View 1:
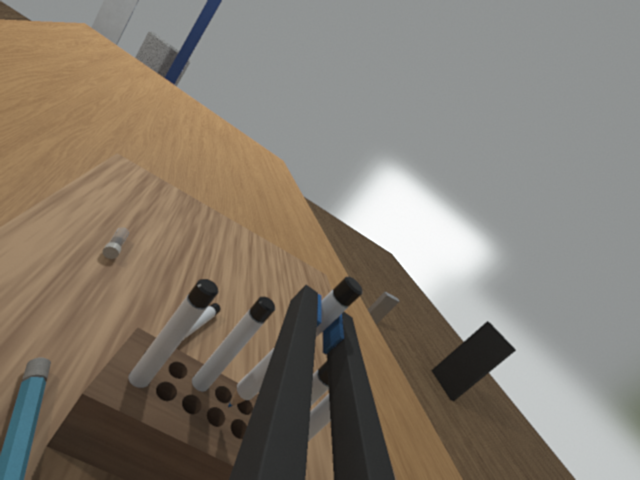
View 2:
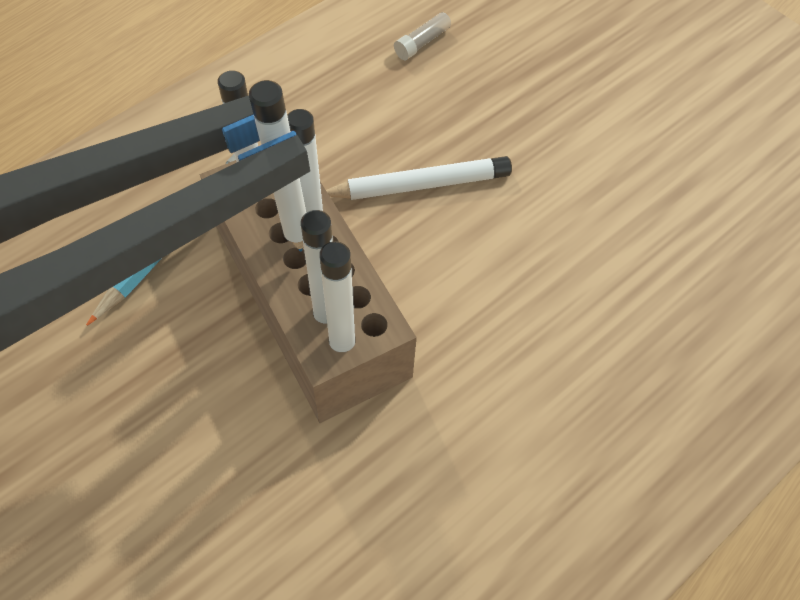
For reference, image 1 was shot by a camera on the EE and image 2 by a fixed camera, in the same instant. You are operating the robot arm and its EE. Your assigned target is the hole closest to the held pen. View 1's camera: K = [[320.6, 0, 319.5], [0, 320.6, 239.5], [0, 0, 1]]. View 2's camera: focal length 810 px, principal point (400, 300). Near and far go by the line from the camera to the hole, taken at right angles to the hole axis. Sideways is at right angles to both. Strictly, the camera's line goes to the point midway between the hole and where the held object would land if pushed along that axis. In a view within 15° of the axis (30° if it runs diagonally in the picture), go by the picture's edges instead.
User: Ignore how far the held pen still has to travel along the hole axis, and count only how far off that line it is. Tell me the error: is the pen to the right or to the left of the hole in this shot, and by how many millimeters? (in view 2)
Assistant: To the right, 2.8 millimeters

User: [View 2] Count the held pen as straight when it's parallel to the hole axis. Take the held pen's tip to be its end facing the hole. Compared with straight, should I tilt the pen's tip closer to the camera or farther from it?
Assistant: Closer to the camera.

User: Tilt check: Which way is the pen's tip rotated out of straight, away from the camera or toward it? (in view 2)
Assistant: The tip is rotated 3° away from the camera.

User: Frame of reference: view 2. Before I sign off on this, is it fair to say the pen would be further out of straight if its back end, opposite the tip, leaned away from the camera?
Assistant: No

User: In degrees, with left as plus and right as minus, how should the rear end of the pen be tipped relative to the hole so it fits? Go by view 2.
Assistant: -2°

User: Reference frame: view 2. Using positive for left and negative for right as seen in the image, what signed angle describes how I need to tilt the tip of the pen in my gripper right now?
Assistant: 2°

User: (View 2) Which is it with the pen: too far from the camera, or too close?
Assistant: Too close to the camera, 1.5 mm.

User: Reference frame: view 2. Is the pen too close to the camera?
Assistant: Yes.
